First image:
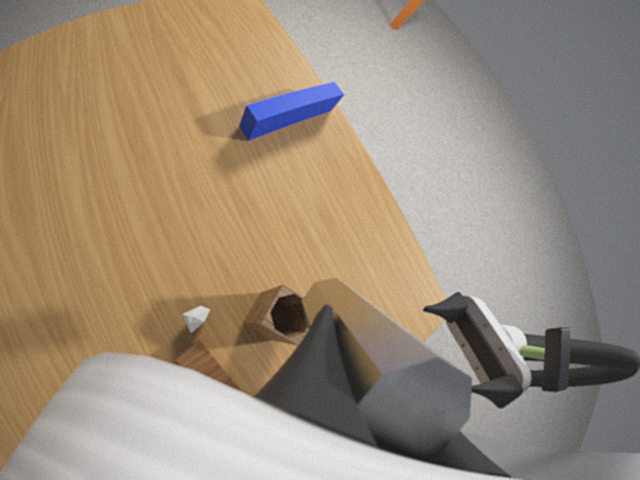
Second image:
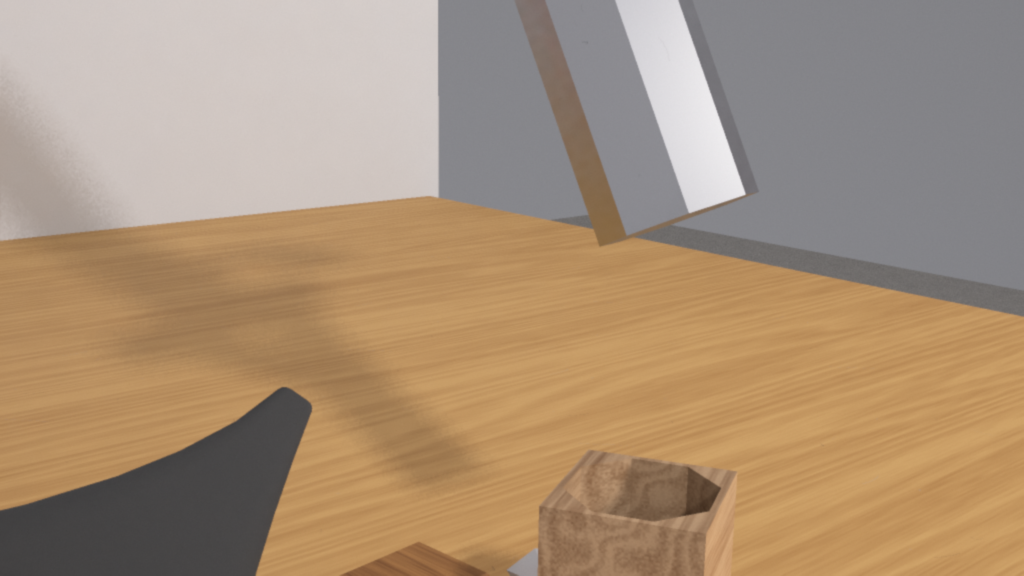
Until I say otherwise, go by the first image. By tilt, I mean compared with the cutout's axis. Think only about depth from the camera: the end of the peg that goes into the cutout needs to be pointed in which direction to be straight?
Toward the camera
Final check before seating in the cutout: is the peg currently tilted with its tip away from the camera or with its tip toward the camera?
It is tilted with its tip 19° away from the camera.
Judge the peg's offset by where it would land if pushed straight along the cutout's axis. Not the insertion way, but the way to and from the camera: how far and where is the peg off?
3.2 mm too far from the camera
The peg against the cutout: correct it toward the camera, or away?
toward the camera
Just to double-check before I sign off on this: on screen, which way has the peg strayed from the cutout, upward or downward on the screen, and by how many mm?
Upward, 4.6 mm
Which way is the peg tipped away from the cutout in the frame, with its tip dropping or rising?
rising
